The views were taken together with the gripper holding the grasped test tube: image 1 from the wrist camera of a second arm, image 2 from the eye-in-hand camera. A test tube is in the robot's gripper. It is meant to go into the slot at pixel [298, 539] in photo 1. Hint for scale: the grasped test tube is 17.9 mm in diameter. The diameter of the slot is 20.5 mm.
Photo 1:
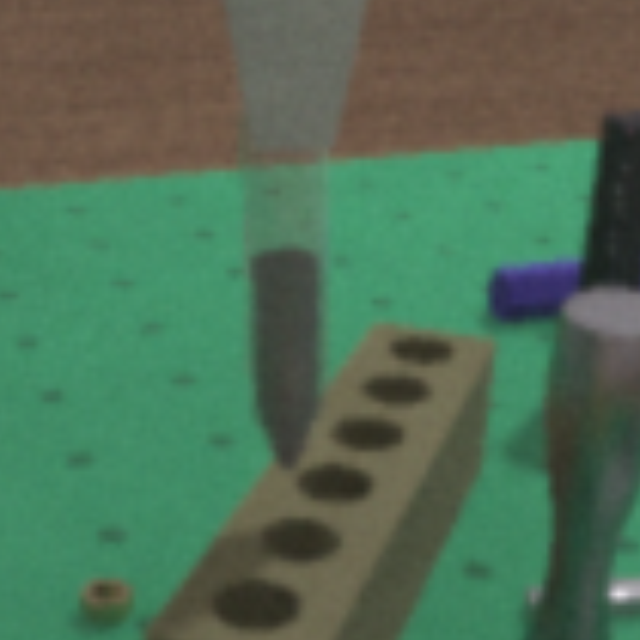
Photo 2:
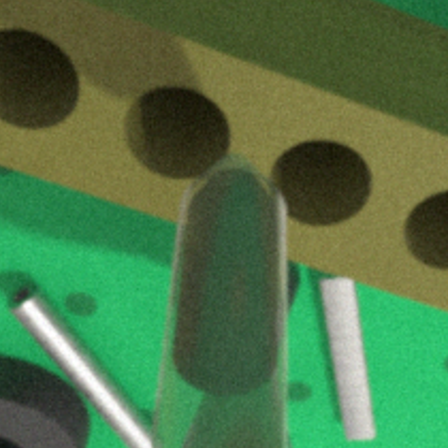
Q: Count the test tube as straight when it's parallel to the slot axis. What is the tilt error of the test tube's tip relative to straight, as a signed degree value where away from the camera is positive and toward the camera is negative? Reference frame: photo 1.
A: -2.0°
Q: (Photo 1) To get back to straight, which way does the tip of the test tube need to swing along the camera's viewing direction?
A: Away from the camera
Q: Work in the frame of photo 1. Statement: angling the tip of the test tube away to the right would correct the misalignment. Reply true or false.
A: false
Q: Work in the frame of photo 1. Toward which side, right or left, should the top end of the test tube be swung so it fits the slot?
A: right
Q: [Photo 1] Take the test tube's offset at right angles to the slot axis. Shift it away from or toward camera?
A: Toward
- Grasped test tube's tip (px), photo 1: [288, 469]
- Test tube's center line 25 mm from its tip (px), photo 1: [286, 373]
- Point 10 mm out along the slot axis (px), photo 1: [299, 503]
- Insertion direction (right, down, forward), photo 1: [-0.01, 0.83, 0.56]
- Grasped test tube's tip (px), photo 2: [236, 163]
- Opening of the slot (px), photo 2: [177, 134]
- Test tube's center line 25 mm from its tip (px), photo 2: [231, 245]
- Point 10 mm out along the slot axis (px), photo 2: [171, 164]
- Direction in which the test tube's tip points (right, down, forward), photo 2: [0.00, -0.69, 0.72]
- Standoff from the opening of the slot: 13 mm
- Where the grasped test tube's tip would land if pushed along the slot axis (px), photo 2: [240, 125]
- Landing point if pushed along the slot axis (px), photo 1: [287, 514]
